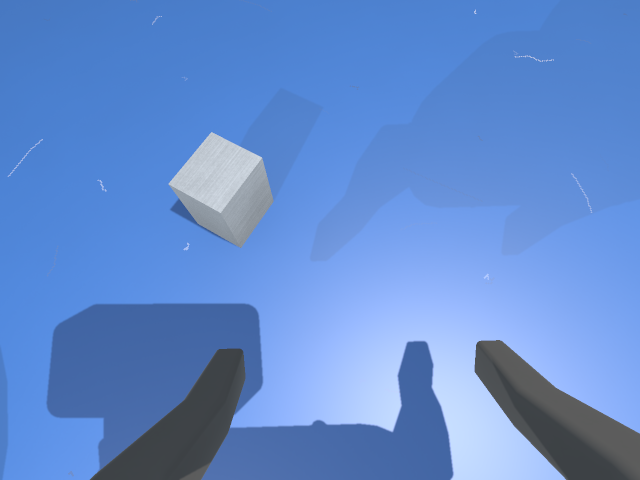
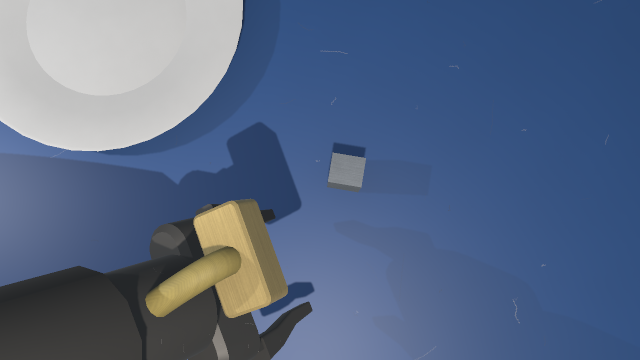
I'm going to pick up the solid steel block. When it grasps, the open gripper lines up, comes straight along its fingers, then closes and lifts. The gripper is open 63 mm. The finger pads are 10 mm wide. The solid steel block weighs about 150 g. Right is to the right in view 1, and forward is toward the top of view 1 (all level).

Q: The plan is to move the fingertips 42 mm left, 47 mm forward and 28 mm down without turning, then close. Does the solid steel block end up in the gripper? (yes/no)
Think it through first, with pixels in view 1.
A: Open fingertips: [160, 243] and [322, 238]
Their height above the table: 10 mm
Way in: clear.
The fingers overlap it by 5 mm from their tips.
They only catch its edge, so the first finger pushes it aside.
Answer: no

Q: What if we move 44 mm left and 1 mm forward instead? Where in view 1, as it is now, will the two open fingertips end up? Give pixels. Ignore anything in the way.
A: [84, 362] and [314, 355]

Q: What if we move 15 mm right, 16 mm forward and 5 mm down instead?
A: [300, 311] and [509, 305]

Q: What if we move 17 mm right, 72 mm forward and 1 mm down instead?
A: [309, 147] and [491, 141]

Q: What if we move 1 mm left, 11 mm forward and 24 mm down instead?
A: [259, 335] and [442, 329]

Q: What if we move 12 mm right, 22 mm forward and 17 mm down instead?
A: [294, 298] and [482, 293]

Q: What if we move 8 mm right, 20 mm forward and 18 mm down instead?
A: [282, 305] and [470, 299]
